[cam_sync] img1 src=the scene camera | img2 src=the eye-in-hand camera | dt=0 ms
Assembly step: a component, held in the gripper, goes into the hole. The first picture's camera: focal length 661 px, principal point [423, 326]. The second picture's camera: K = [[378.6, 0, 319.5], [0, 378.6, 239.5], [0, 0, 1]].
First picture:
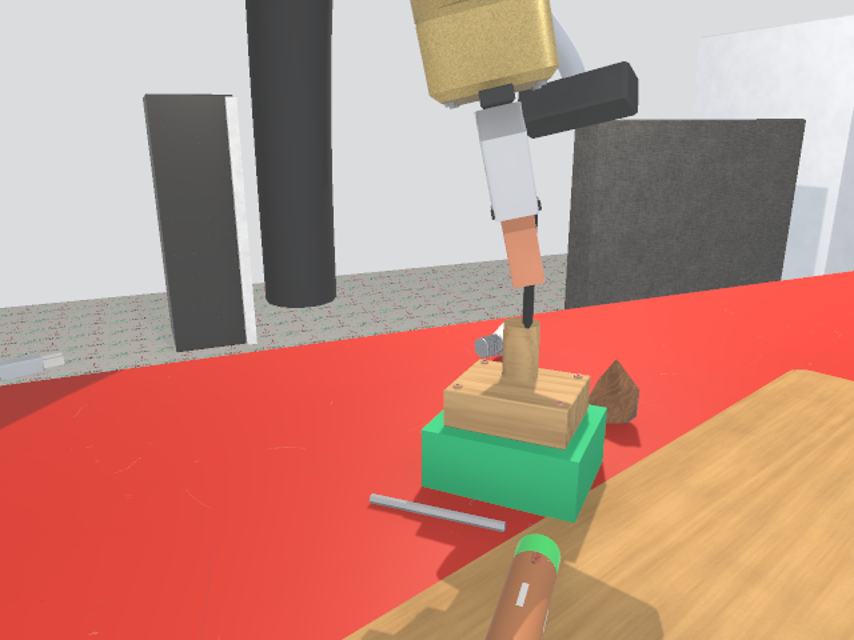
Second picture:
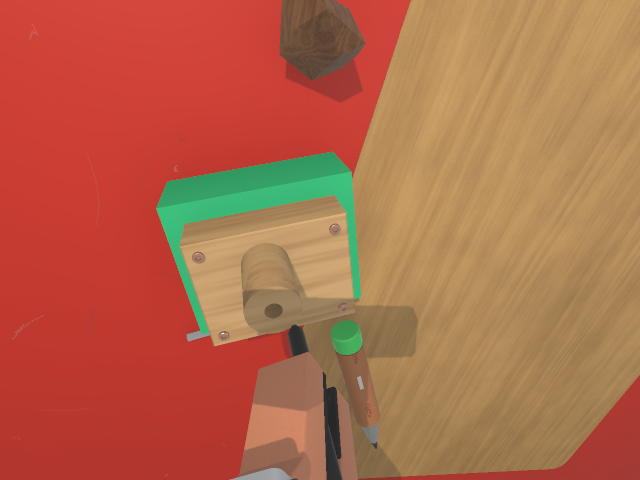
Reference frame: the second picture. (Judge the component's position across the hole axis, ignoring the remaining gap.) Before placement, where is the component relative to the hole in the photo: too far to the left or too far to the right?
It's too far to the right.

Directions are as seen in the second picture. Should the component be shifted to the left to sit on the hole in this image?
Yes

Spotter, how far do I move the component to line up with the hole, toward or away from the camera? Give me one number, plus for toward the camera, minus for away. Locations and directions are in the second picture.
+9 mm

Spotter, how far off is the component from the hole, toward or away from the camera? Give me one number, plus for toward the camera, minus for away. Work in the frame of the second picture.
-9 mm
